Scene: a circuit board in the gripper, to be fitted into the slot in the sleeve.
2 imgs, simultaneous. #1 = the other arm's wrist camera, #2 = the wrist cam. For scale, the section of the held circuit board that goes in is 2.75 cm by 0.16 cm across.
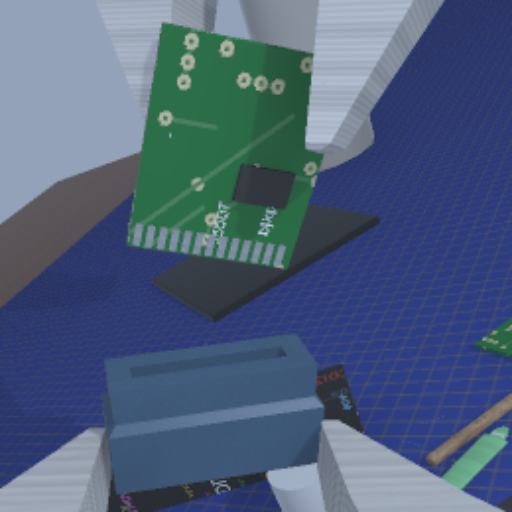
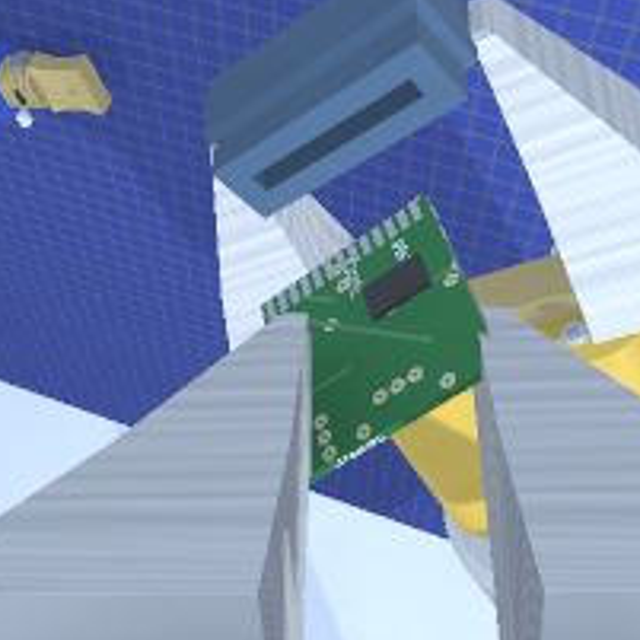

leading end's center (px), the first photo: (208, 256)
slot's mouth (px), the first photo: (208, 361)
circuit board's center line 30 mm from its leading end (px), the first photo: (256, 53)
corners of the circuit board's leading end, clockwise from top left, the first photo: (126, 242), (284, 265), (287, 269), (126, 246)
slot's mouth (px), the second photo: (334, 138)
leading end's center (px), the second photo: (342, 253)
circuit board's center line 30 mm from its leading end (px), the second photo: (398, 416)
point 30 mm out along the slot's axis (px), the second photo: (332, 291)
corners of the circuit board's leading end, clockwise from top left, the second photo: (260, 304), (423, 192), (429, 199), (267, 310)
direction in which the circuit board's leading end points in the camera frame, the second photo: [-0.17, -0.69, 0.70]
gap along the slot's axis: 21.5 mm
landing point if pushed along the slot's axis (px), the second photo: (343, 147)
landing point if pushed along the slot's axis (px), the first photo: (210, 367)
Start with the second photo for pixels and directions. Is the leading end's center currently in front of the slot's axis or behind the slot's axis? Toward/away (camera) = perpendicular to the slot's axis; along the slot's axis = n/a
behind
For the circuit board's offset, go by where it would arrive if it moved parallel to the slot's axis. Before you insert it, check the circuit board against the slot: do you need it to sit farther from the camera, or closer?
Closer
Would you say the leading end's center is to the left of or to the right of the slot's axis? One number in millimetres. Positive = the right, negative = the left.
1.3
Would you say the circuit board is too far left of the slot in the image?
No
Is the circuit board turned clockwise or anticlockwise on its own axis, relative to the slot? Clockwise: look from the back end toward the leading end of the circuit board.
clockwise
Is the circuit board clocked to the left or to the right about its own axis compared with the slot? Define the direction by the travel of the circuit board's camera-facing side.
right
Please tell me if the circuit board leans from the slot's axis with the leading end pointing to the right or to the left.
left
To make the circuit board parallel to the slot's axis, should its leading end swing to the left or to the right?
right
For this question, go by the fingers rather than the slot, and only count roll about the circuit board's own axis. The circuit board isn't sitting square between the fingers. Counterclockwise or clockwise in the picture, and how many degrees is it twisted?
Counterclockwise, 31°
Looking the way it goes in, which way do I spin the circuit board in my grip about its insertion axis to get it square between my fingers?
Clockwise
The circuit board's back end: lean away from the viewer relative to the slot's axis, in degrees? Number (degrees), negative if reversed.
-7
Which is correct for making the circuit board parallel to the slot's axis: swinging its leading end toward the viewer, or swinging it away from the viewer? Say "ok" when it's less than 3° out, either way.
toward
